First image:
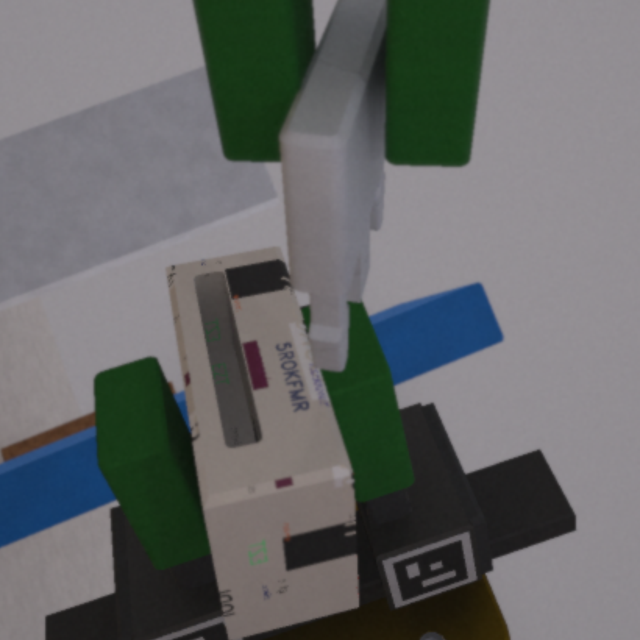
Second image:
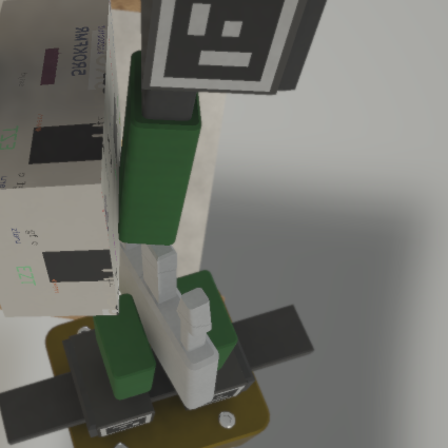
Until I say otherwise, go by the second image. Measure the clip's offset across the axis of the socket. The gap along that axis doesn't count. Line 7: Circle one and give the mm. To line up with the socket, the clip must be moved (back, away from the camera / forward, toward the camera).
Back, away from the camera, 3.4 mm
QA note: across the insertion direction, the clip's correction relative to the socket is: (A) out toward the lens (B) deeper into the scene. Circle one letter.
B
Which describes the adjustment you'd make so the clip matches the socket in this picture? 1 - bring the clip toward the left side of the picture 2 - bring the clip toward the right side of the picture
1
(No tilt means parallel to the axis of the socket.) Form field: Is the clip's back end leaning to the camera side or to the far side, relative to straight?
The back end leans 5° to the far side.
